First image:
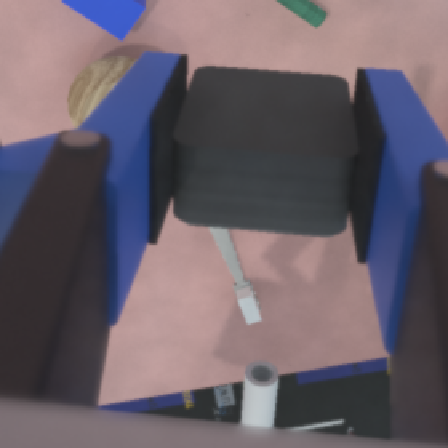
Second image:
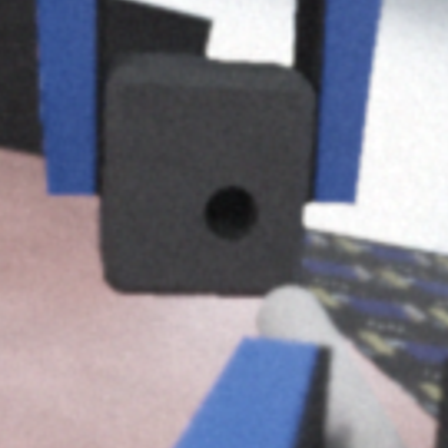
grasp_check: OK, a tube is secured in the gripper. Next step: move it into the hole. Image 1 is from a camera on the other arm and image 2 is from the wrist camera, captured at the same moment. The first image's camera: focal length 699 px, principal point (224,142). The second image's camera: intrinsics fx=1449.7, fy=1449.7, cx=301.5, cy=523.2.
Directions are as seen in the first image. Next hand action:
It's lined up and straight, so slide it straight in.
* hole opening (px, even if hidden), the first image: (280,178)
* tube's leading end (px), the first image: (261,373)
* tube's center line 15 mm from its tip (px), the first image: (257,417)
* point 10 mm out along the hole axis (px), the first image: (276,220)
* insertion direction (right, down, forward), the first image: [0.04, -0.87, -0.48]
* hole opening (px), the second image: (231,213)
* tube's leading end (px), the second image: (289,319)
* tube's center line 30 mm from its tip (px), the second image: (338,413)
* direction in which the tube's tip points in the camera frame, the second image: [-0.17, -0.43, 0.89]
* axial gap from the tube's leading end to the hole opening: 53.2 mm
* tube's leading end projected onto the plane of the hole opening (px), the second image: (231,213)
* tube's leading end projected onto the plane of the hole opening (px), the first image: (280,178)
